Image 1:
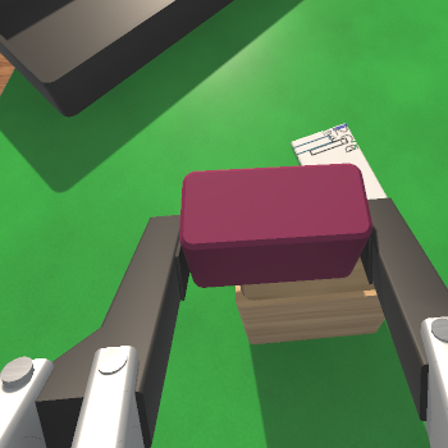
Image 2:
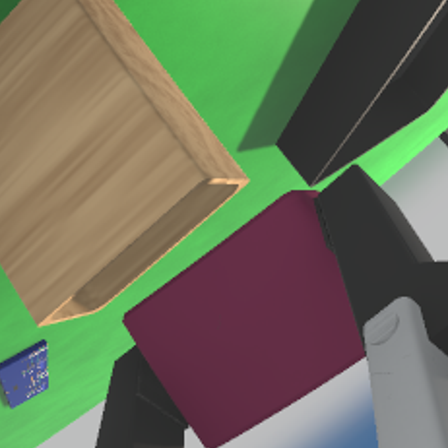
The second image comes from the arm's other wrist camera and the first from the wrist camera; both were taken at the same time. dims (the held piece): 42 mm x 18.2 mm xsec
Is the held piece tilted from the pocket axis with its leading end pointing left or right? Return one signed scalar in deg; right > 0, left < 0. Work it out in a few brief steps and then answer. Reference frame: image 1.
Leading end at (272, 248)
20 mm back along its center line: (274, 219)
If it were straight, that would be at (269, 219)
The difference has a component of 4.5 px right
At about 4.18 px/mm, that's 4.5 / 4.18 = 1.1 mm
Its rear end leans asin(1.1 / 20) = 3° that way, so its leading end points left
Answer: -3
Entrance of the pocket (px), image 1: (316, 257)
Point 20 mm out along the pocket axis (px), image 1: (319, 231)
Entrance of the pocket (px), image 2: (143, 254)
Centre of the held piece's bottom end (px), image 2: (217, 254)
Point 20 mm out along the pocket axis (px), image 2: (204, 339)
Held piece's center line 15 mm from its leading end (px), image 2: (263, 321)
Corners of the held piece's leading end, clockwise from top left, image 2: (119, 316), (288, 190), (314, 189), (161, 304)
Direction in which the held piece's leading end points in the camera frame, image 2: [-0.56, -0.75, 0.34]
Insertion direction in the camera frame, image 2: [-0.60, -0.72, 0.35]
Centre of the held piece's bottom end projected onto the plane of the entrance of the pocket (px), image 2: (189, 215)
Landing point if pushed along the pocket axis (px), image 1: (272, 259)

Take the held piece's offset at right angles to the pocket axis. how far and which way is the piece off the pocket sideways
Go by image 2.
11.5 mm right
